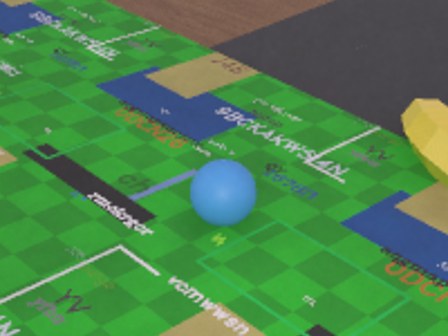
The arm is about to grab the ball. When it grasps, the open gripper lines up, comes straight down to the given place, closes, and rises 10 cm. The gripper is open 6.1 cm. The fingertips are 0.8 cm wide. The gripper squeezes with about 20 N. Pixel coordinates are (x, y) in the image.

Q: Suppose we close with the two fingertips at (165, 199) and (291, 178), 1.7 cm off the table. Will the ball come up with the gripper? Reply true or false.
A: true
